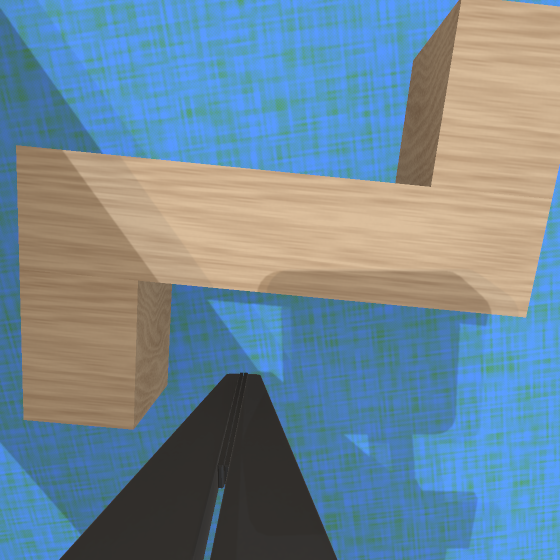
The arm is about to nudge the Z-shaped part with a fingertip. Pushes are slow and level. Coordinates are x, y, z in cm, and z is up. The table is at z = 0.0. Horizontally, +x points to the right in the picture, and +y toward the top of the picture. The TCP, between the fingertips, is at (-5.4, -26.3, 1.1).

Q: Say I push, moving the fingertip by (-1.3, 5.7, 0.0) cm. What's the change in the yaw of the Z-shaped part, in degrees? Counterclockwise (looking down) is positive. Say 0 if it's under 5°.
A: -19

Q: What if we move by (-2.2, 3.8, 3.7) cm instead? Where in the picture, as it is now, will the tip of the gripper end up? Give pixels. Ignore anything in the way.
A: (90, 274)

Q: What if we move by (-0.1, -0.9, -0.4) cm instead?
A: (243, 400)

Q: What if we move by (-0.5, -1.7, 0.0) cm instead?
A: (229, 431)

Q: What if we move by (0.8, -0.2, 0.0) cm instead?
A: (268, 385)
